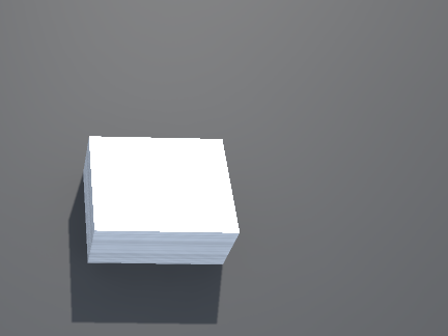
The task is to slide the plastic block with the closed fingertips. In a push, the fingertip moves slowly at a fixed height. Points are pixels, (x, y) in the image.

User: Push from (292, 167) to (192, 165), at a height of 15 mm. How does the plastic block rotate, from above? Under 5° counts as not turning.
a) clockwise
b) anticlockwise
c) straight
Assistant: b
